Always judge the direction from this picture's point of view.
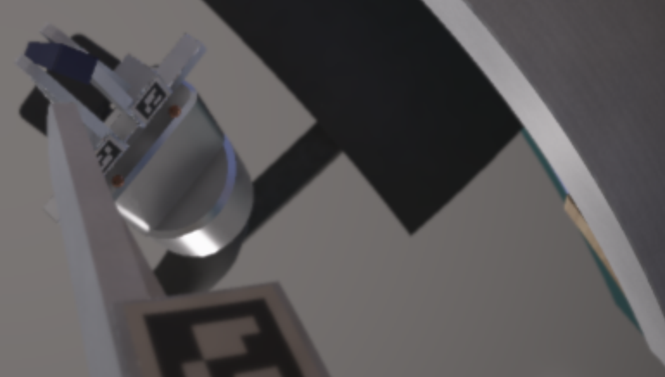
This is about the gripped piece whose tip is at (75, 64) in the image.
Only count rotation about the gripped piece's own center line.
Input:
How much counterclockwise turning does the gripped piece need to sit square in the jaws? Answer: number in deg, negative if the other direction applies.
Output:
-19
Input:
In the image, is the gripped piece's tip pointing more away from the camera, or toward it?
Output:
toward
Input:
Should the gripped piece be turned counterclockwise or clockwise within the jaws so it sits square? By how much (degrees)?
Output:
clockwise, 19°
